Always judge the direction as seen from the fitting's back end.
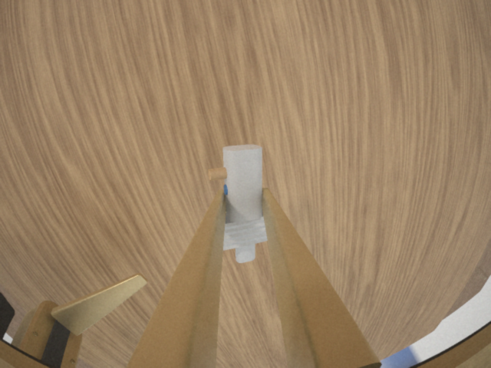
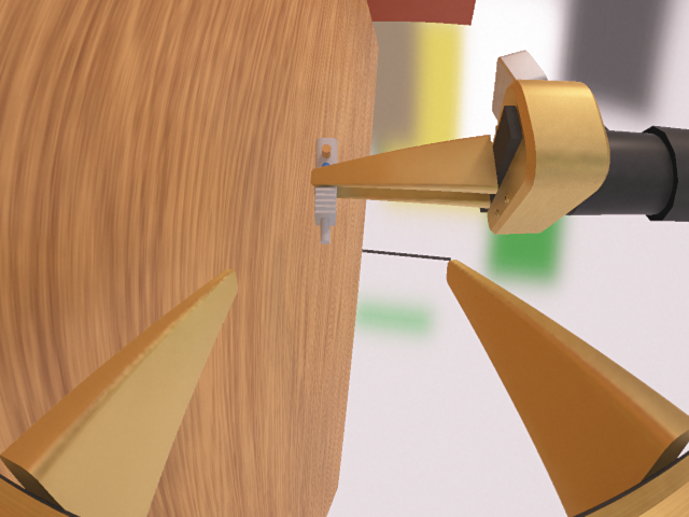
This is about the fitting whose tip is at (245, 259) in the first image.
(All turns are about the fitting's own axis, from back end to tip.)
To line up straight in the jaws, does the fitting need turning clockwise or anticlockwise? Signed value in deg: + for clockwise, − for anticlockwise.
19
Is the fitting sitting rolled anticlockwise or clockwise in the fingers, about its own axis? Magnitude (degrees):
anticlockwise, 19°
